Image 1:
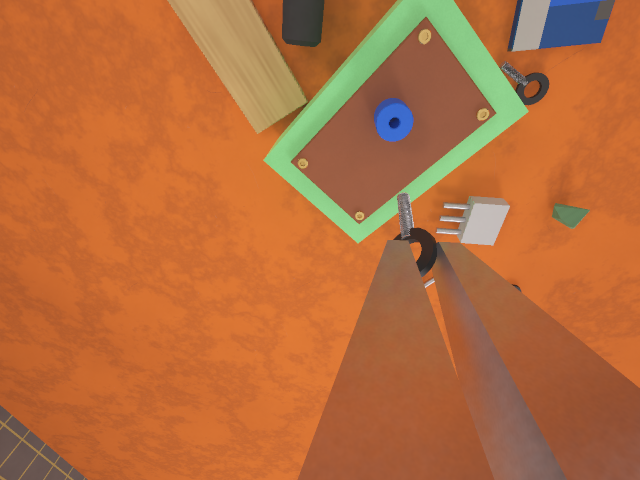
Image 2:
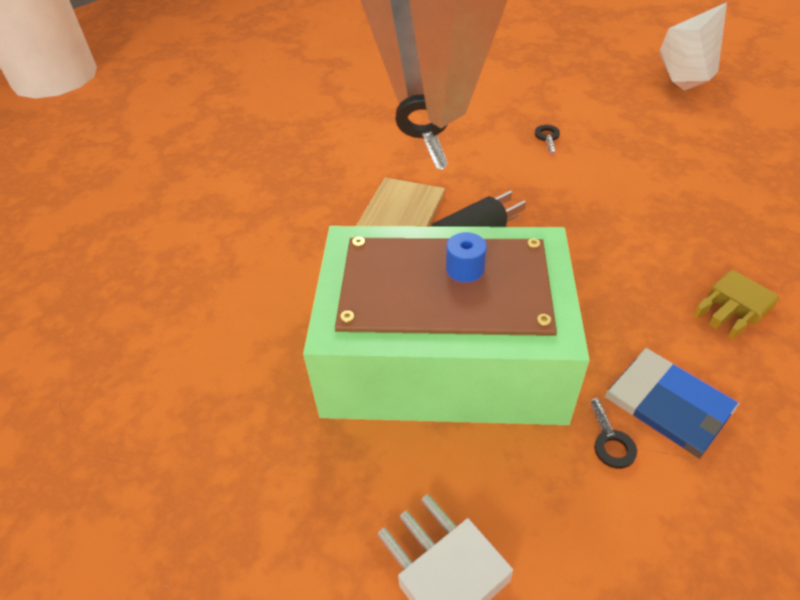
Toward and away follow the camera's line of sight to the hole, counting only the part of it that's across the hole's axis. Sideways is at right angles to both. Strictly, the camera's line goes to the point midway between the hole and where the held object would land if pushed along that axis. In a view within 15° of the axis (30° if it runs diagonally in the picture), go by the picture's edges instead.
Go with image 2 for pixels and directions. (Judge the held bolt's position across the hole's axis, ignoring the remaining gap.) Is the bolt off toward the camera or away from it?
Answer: toward
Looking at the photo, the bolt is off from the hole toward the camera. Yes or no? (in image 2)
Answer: Yes
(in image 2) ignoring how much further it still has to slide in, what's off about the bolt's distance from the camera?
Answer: it's too close
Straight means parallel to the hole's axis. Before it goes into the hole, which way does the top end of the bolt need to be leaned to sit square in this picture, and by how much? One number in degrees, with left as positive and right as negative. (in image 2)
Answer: -15°
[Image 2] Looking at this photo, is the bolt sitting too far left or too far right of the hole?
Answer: It's sitting too far left.
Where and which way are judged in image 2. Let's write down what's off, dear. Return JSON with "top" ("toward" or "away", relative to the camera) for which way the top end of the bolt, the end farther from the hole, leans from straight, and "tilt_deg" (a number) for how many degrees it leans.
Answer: {"top": "toward", "tilt_deg": 16}
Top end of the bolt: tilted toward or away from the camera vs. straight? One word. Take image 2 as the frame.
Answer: toward
